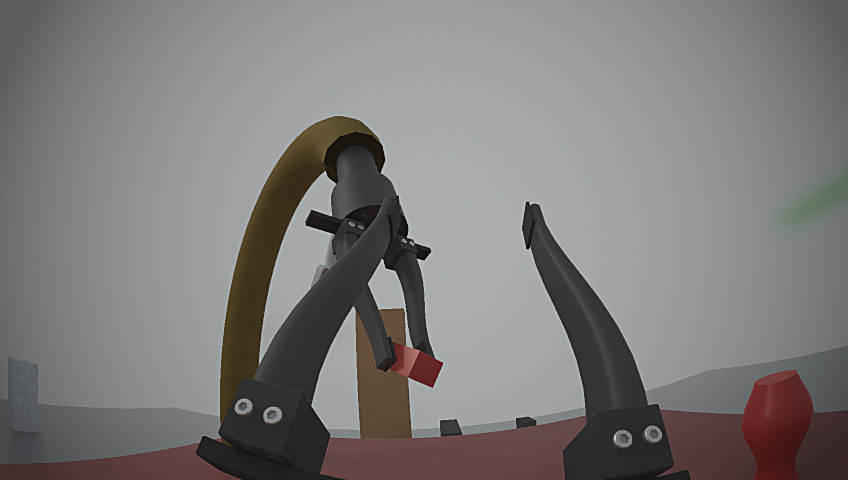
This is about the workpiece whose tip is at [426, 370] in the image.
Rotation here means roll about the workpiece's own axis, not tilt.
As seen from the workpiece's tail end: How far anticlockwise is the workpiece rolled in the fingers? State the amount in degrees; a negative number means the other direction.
18
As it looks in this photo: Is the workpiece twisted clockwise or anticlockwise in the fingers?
Clockwise
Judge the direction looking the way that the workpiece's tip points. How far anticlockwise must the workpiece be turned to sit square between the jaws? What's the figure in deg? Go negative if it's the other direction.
-18
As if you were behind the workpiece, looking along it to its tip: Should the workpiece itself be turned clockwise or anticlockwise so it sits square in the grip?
Clockwise
